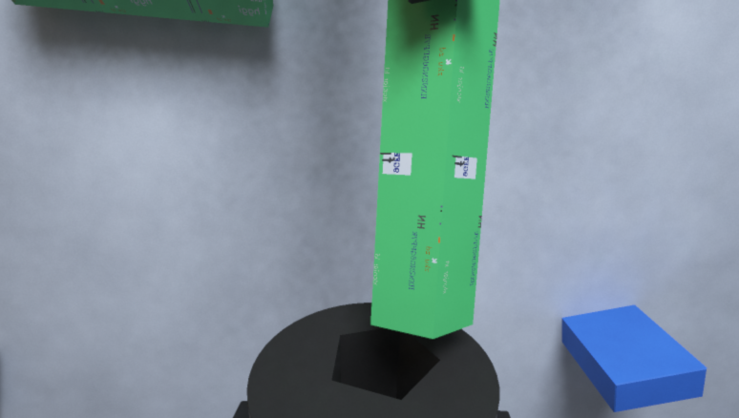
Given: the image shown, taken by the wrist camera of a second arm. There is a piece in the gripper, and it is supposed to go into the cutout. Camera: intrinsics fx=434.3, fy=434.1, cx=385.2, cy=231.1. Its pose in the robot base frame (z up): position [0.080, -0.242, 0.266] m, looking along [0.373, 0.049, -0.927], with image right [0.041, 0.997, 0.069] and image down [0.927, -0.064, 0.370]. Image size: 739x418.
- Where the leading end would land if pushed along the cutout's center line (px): [417, 343]
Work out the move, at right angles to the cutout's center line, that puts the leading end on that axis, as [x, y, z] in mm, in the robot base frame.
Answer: [-0.5, -11.3, 6.4]
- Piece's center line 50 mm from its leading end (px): [429, 154]
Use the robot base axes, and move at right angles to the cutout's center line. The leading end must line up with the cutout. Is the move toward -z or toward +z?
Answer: +z
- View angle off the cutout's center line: 50°
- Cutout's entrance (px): [382, 357]
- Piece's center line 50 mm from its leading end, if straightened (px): [430, 159]
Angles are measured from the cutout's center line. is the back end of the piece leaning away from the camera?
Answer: yes
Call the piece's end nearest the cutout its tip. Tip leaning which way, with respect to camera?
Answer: Toward the camera.
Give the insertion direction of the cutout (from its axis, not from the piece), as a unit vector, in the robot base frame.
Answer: [1.00, -0.07, -0.04]
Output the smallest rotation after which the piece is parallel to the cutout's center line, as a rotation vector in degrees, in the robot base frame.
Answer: [1, 16, 3]
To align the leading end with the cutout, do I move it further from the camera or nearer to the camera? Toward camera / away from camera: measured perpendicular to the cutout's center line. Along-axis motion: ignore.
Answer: Nearer
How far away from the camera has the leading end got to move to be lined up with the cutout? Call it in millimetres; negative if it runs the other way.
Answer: -7.9
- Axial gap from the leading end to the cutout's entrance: 9.3 mm
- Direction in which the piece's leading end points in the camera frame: [-0.06, 0.99, 0.12]
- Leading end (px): [418, 319]
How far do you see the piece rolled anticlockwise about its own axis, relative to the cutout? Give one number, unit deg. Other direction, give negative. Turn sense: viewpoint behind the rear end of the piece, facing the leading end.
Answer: -8
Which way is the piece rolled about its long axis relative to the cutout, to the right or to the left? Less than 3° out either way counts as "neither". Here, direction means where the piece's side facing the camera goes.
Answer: Left
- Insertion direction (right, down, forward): [-0.03, 0.92, 0.40]
